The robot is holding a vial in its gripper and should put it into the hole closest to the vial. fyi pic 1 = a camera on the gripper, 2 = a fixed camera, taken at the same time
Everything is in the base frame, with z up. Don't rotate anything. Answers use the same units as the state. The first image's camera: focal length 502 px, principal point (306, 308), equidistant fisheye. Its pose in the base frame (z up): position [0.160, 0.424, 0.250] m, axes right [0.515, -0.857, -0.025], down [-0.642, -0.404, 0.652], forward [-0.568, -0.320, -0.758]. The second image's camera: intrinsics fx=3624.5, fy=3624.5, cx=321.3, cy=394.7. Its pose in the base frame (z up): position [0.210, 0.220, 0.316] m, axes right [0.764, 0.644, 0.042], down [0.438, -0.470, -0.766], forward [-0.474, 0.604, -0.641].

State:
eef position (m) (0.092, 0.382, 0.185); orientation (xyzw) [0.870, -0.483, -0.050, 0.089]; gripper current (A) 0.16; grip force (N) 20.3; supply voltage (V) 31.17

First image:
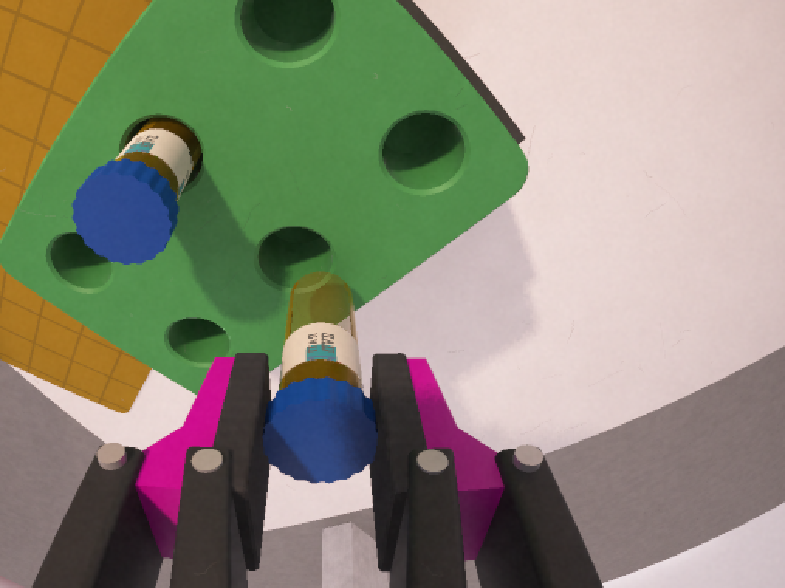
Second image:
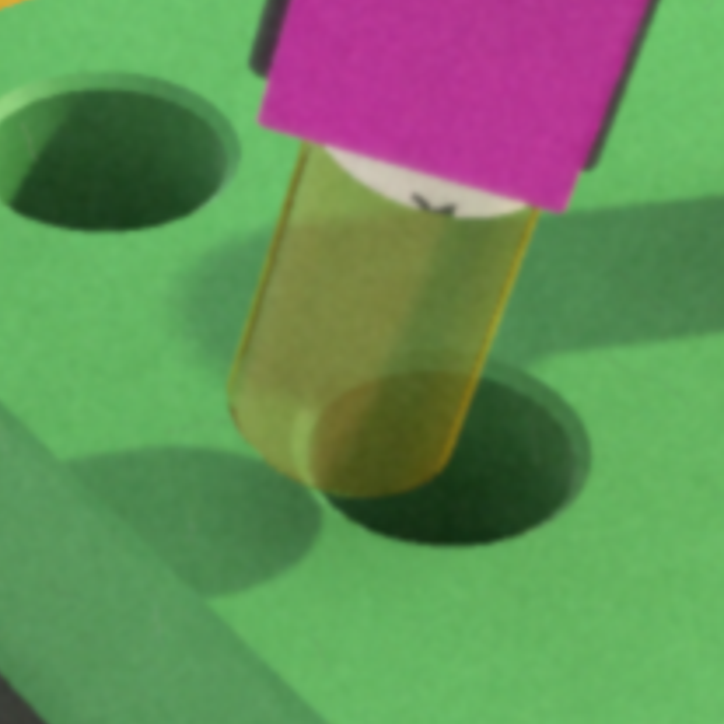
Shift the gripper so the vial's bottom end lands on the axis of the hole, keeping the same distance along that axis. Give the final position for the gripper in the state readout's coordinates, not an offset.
(0.094, 0.392, 0.185)
